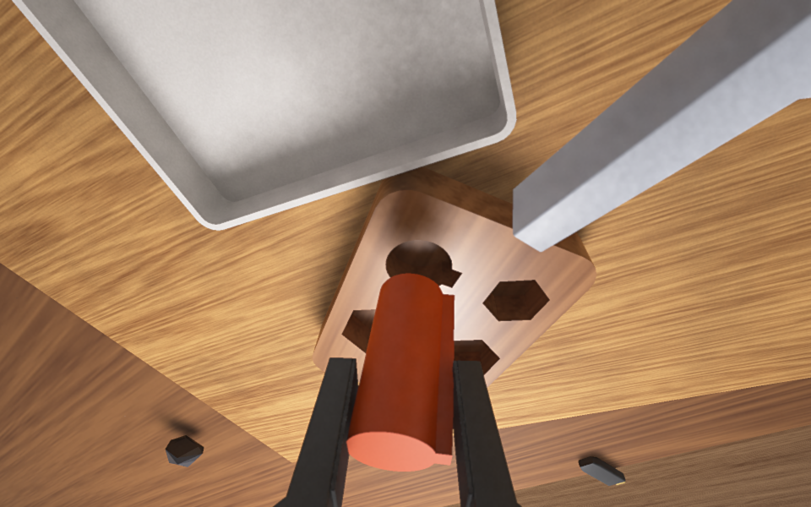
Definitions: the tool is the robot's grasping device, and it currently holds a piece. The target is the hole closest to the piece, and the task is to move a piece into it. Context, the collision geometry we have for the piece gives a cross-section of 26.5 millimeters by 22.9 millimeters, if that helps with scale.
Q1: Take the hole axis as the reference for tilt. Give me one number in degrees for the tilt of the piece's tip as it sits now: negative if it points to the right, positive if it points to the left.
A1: -3°

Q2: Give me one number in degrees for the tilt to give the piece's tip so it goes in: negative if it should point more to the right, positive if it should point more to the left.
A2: +3°

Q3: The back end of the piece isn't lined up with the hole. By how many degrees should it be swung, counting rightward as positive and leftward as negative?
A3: +3°

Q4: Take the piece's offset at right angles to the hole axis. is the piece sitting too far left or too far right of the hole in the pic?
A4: too far left

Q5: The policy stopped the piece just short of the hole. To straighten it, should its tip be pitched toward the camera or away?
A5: Its tip should be pitched away from the camera.

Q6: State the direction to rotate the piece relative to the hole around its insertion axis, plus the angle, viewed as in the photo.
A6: clockwise, 22°

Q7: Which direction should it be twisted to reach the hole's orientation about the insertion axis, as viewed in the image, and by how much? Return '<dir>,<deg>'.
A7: clockwise,22

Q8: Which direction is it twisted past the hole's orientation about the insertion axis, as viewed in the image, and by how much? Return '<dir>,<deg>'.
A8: counterclockwise,22
